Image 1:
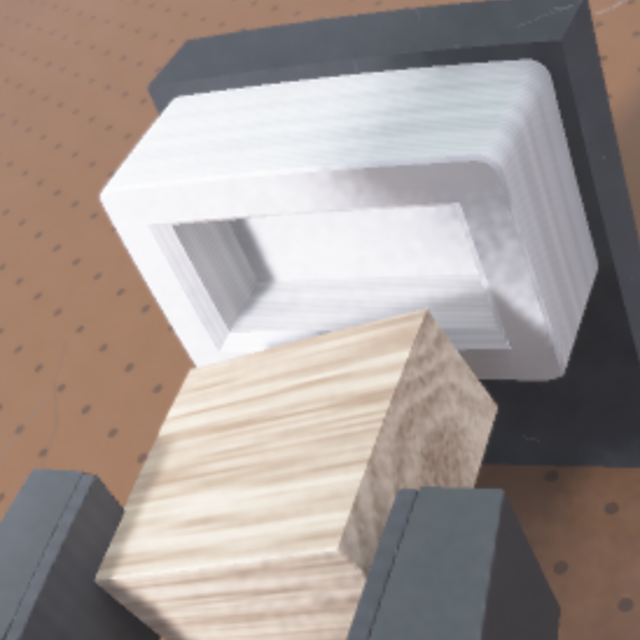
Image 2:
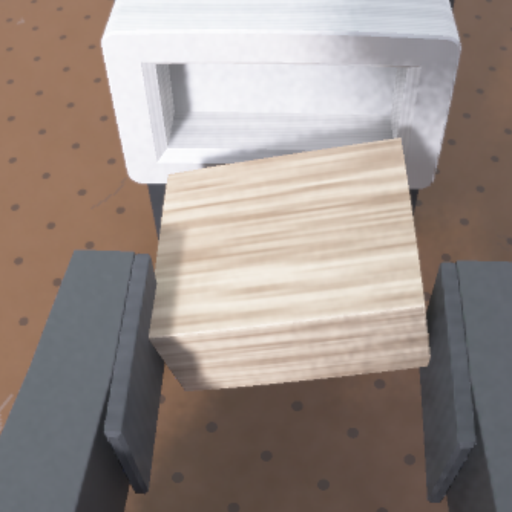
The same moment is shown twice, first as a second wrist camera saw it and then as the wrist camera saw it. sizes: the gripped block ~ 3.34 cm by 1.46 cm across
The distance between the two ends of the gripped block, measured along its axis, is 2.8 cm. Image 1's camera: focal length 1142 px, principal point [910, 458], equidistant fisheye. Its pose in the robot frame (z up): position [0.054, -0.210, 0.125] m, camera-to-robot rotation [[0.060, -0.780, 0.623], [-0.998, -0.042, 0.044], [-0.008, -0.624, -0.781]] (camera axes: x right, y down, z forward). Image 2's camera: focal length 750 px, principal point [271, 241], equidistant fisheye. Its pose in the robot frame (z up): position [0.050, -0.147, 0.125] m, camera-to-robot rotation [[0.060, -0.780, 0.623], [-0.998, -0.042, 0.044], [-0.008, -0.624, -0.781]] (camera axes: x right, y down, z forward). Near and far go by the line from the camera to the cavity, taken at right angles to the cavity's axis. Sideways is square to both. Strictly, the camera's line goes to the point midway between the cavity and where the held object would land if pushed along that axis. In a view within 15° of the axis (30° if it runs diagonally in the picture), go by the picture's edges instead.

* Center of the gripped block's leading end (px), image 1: [336, 385]
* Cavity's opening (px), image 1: [323, 285]
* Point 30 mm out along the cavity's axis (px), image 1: [213, 515]
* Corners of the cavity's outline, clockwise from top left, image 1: [164, 234], [449, 216], [493, 338], [224, 342]
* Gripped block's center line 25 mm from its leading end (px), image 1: [258, 586]
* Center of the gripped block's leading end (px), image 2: [292, 189]
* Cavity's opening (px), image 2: [280, 116]
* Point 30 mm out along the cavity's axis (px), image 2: [273, 284]
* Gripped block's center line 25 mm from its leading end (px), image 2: [293, 335]
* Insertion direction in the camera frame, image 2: [0.03, -0.78, 0.62]
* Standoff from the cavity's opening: 7.9 mm
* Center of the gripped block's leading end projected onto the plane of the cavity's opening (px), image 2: [293, 151]
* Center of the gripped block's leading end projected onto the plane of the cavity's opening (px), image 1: [361, 332]
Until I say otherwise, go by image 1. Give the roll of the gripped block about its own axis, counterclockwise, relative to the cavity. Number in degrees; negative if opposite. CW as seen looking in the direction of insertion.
13
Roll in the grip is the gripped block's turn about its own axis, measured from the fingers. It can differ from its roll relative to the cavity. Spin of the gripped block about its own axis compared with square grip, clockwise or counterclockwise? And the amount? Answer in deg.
Counterclockwise, 13°
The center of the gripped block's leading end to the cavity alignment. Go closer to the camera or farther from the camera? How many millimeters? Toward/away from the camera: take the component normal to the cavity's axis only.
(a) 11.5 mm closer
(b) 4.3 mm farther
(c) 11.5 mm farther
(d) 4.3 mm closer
d
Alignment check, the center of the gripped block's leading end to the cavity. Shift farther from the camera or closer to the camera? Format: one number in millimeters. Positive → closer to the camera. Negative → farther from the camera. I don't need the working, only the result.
4.3
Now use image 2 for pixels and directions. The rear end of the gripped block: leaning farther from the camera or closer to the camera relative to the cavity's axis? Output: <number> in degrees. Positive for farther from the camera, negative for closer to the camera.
0
